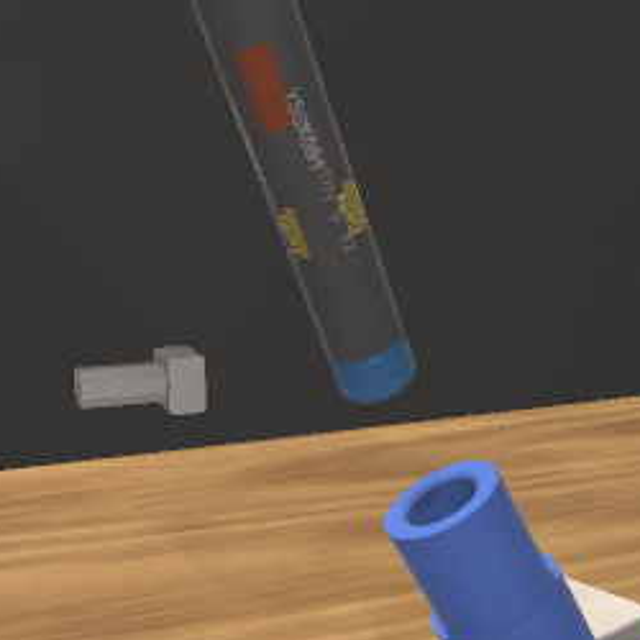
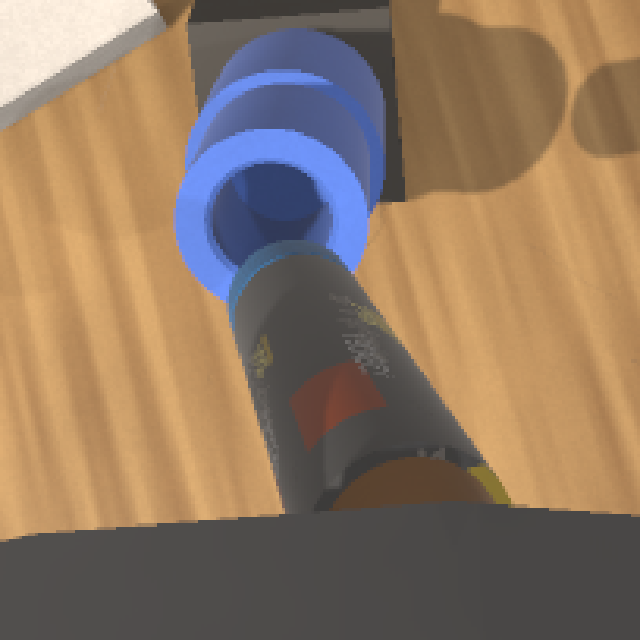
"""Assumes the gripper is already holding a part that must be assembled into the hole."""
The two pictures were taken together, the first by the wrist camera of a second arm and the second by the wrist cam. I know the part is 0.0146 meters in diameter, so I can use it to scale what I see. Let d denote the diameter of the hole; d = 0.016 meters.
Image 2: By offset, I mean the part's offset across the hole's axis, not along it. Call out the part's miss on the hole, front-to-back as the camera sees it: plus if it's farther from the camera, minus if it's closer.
-1 mm
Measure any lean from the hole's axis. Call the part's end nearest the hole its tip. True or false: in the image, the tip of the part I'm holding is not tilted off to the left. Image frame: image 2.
False
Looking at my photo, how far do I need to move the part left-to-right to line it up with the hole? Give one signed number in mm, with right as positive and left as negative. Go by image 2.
-4 mm
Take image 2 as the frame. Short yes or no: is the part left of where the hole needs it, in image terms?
No
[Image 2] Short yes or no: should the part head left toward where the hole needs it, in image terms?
Yes
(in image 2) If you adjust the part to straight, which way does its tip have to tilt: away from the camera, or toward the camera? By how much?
Toward the camera, 10 degrees
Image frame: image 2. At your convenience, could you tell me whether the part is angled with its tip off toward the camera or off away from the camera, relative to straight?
Away
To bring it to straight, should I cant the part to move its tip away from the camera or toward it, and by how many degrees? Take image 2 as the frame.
Tip toward the camera, 10°
